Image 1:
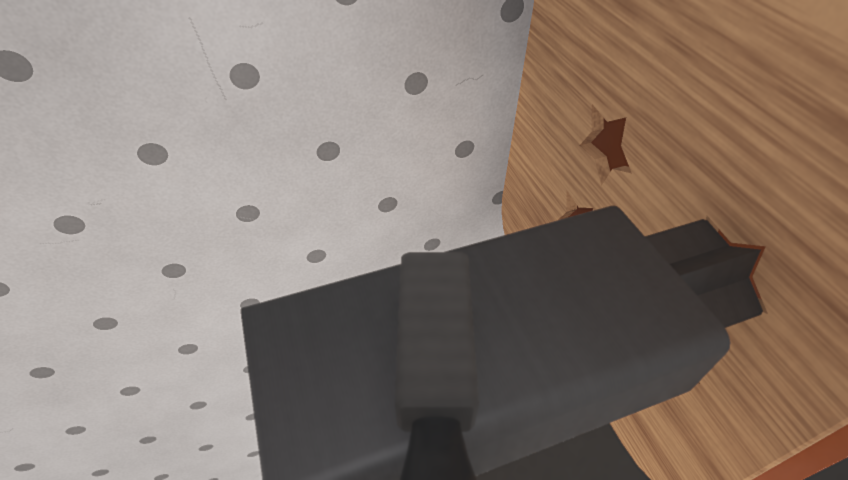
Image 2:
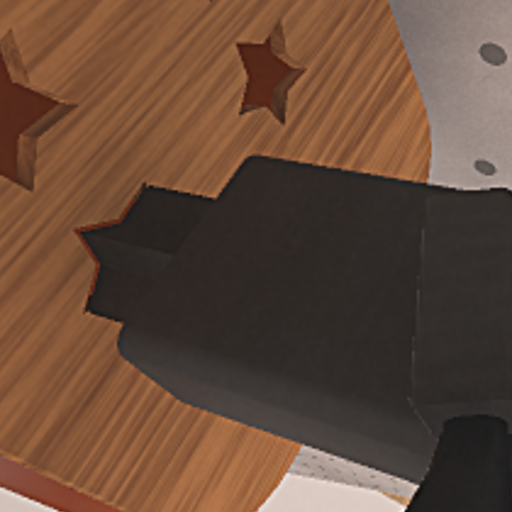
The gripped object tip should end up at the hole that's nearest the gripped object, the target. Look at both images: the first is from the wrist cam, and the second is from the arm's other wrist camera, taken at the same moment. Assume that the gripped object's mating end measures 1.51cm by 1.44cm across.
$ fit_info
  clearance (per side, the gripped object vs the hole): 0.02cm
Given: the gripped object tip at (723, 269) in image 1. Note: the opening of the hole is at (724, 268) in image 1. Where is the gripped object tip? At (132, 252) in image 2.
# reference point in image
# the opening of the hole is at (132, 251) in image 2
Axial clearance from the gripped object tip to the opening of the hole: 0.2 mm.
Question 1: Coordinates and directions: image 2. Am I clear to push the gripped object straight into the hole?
Yes. It's lined up and straight, so push it straight in.
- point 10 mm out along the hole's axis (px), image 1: (667, 287)
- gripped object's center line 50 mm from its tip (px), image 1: (397, 378)
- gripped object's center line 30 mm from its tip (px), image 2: (356, 308)
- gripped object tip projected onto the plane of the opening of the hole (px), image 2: (131, 251)
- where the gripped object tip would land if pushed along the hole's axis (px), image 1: (724, 269)
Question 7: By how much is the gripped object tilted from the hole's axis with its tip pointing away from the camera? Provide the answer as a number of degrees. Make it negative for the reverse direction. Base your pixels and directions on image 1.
0
